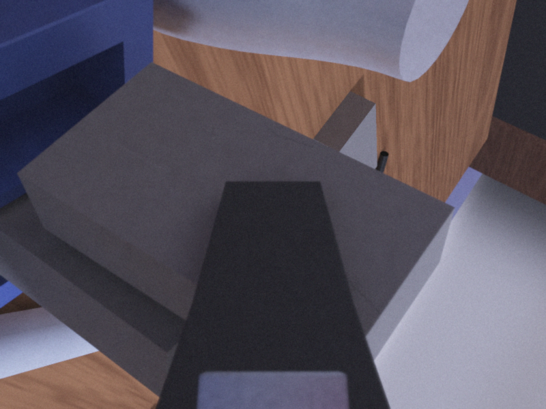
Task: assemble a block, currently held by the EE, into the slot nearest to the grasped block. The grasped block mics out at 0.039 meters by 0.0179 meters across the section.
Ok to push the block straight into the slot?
Not yet. Twist the block 12° clockwise, as seen from its tail end. Then slide it straight in.
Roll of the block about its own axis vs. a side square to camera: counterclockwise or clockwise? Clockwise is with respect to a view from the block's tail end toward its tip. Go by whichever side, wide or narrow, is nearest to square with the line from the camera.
clockwise
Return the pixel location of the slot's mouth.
[52, 121]
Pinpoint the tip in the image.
[98, 143]
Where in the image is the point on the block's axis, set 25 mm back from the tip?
[187, 193]
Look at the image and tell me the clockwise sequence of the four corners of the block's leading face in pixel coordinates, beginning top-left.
[17, 173], [151, 61], [163, 119], [43, 228]
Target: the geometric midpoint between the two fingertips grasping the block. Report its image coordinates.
[272, 221]
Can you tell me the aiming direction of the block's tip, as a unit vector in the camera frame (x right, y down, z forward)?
[-0.82, -0.44, 0.38]
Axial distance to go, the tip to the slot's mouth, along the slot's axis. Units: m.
0.013 m
